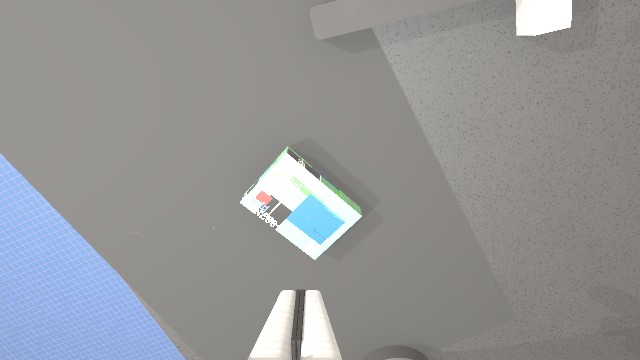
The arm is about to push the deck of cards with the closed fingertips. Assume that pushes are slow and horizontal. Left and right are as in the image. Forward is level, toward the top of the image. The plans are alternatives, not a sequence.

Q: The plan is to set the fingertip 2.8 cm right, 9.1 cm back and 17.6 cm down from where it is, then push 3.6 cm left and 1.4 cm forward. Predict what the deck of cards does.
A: It slides, and turns clockwise by about 25° (seen from above).

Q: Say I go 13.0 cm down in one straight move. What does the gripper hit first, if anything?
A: Nothing

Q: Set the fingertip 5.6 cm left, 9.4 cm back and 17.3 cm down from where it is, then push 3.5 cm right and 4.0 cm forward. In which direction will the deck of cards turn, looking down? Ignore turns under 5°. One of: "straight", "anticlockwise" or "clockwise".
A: straight

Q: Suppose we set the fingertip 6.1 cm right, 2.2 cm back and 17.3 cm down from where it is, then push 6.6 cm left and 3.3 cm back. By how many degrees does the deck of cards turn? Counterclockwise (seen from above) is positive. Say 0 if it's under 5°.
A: -34

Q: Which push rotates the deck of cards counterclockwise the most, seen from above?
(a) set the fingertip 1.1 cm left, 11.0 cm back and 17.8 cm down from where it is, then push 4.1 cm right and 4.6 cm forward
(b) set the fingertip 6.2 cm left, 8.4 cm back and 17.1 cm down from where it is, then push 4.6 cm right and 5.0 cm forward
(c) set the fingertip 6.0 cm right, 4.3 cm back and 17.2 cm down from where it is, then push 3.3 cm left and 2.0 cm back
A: (a)

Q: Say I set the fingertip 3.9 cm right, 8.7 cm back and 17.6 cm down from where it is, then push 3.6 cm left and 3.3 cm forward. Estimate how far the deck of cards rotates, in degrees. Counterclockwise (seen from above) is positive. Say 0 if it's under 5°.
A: 0

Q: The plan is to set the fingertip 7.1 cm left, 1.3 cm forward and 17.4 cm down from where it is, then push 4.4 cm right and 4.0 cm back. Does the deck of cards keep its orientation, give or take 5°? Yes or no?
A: Yes
